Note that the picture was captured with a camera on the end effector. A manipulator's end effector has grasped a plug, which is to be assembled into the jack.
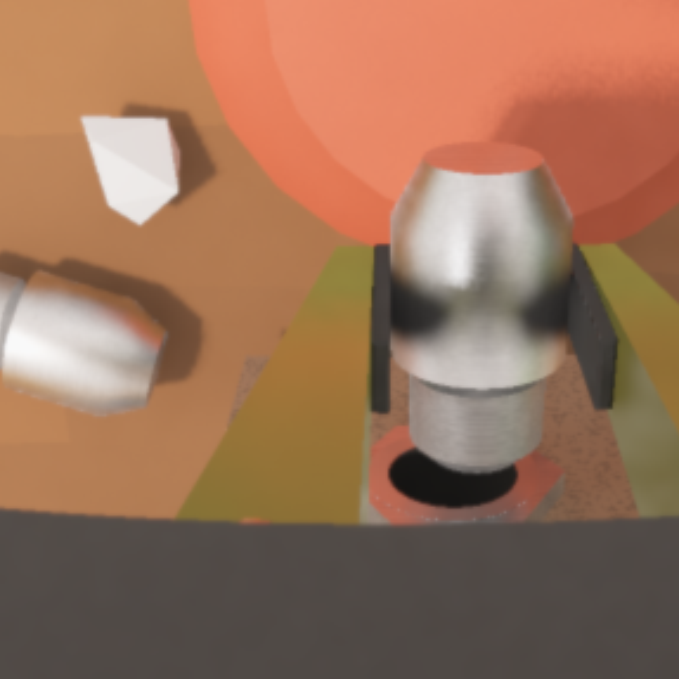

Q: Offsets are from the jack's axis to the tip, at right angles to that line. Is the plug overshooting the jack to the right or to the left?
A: right

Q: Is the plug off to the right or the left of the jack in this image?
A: The right

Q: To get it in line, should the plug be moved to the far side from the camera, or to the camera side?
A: To the far side from the camera, 3.0 mm.

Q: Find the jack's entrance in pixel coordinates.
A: [452, 473]

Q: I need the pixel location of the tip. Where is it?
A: [475, 448]

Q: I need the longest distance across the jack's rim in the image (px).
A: 130

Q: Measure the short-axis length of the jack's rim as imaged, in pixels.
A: 67

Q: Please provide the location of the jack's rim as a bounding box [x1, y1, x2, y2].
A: [388, 441, 517, 508]

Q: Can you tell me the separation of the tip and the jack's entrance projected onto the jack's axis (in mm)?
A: 5.6

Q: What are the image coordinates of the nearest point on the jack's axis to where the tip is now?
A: [453, 436]

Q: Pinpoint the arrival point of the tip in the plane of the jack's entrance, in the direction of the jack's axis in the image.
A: [473, 486]
